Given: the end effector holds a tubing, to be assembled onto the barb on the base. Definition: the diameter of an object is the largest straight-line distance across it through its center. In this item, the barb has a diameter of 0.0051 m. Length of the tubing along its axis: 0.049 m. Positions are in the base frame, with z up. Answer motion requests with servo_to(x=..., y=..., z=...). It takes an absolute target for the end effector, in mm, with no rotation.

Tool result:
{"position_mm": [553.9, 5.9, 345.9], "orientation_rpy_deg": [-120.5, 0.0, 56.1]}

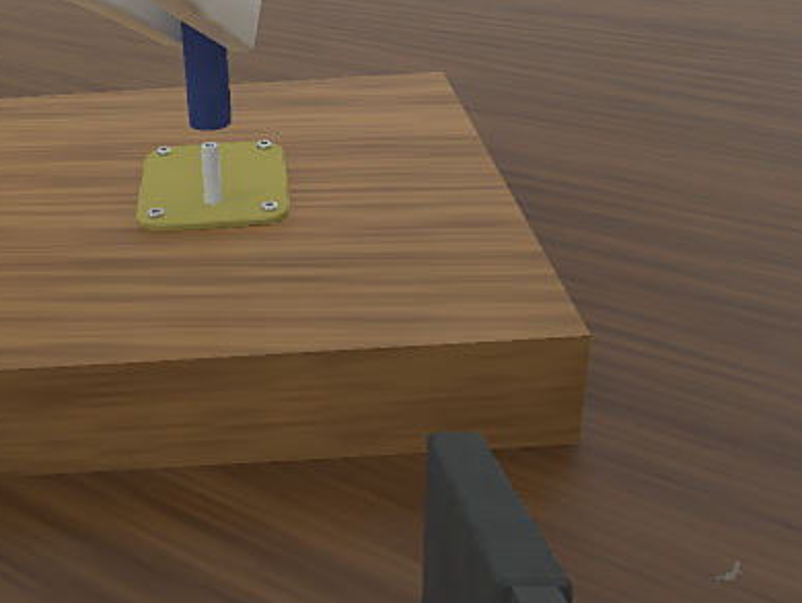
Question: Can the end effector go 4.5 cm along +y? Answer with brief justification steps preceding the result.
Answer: Now at [553.9, 5.9, 345.9]
Move by [0.0, 45.0, 0.0]
x: 553.9 + 0.0 = 553.9
y: 5.9 + 45.0 = 50.9
z: 345.9 + 0.0 = 345.9
=> servo_to(x=553.9, y=50.9, z=345.9)
